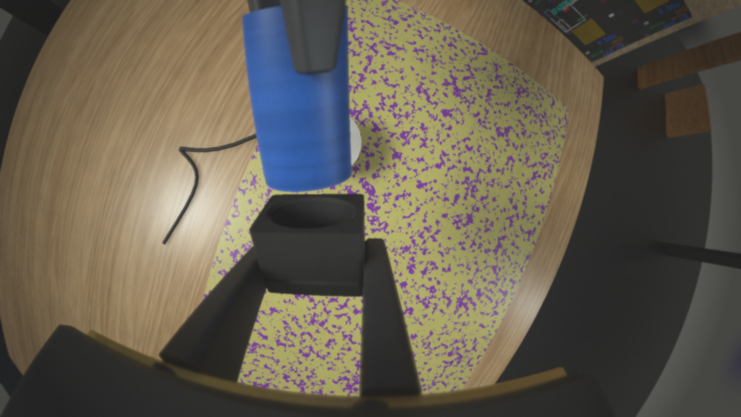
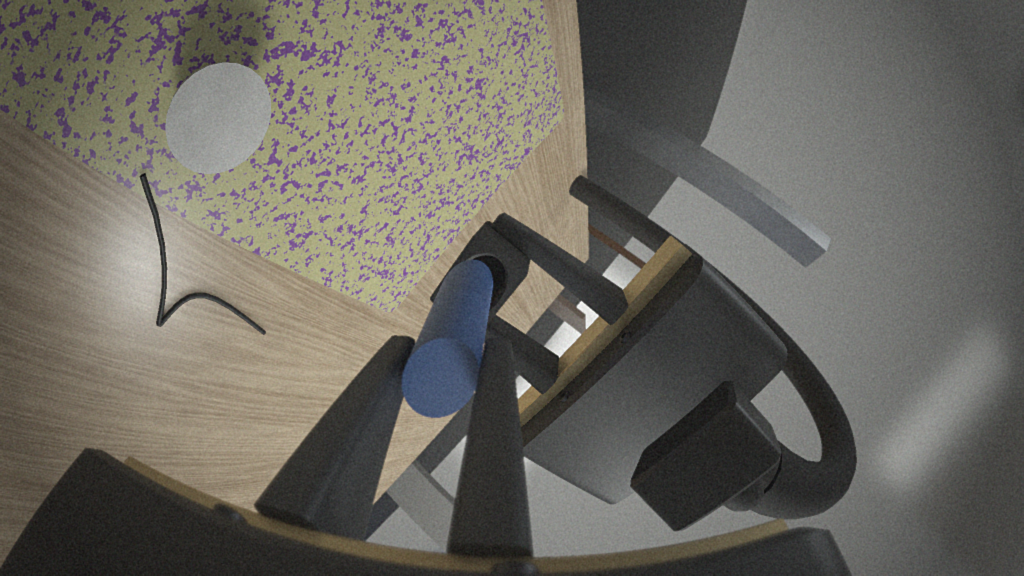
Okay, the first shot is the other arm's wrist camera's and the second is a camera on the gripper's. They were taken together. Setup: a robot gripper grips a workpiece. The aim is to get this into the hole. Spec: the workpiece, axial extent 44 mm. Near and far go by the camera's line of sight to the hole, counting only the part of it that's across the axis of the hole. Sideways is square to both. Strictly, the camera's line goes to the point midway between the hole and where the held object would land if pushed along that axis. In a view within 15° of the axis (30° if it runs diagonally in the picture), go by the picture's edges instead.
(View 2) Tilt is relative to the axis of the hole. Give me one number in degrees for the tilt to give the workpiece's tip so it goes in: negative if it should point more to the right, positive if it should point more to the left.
-6°
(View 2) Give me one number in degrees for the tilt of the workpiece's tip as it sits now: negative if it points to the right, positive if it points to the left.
+6°
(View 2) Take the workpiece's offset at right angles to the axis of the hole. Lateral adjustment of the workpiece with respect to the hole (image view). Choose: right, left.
Right
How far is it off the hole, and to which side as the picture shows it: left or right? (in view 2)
2.2 mm to the left
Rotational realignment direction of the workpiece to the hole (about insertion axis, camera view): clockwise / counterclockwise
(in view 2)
clockwise
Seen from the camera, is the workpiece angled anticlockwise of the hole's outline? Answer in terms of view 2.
Yes
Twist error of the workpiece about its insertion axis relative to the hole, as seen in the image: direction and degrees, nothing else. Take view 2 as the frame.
counterclockwise 10°
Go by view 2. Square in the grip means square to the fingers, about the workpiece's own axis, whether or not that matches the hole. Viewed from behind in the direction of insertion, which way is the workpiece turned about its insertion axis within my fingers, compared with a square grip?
Clockwise
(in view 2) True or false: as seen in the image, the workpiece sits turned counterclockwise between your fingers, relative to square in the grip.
False
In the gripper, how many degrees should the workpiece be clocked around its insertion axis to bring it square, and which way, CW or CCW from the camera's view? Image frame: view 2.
26° CCW
